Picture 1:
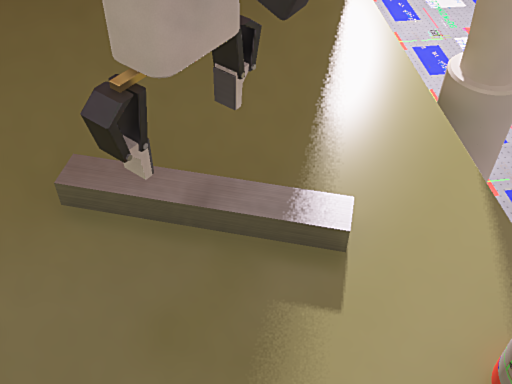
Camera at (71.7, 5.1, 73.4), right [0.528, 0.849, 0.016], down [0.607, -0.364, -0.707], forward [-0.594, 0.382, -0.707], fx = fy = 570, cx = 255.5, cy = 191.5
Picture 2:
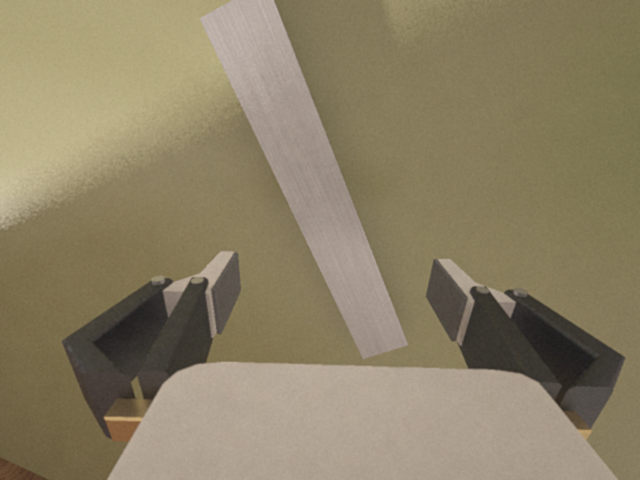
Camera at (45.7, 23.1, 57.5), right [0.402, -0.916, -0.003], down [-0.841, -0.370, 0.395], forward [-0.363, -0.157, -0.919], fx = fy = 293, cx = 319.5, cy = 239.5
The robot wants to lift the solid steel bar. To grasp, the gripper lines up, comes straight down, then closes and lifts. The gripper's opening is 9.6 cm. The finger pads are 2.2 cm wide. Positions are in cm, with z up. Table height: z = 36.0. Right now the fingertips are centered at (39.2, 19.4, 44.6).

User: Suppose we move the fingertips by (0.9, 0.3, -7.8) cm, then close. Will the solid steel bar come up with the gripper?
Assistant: No

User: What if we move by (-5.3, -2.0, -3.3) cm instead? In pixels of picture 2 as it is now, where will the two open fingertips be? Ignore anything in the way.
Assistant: (256, 320) and (396, 324)

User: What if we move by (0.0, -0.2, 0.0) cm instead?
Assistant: (242, 273) and (431, 279)
